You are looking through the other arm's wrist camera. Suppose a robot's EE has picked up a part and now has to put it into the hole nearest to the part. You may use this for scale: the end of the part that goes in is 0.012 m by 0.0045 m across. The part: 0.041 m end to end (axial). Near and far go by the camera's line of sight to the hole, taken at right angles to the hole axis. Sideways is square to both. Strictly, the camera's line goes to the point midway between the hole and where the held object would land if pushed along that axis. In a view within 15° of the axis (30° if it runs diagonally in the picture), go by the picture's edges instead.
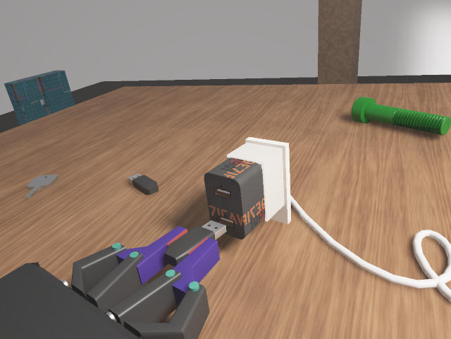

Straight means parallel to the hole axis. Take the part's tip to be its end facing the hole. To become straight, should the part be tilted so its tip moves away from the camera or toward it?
It should be tilted so its tip moves toward the camera.

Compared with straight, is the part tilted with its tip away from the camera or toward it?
It's tilted with its tip away from the camera.

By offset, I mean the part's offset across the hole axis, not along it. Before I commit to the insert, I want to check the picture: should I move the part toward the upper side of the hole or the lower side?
Move it toward the lower side in the picture.

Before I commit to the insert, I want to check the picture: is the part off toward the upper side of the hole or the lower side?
It's off toward the upper side in the picture.

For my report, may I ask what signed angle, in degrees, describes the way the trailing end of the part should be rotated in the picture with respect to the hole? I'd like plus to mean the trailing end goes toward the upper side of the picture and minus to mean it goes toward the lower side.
-3°

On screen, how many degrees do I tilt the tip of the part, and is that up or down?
3°, up
